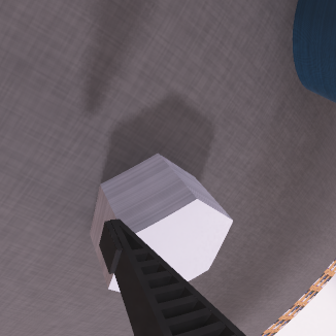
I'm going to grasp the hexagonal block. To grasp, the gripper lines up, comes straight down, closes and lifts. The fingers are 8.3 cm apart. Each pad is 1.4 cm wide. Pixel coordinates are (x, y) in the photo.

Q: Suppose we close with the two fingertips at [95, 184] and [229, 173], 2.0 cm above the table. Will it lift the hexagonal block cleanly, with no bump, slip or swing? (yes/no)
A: no
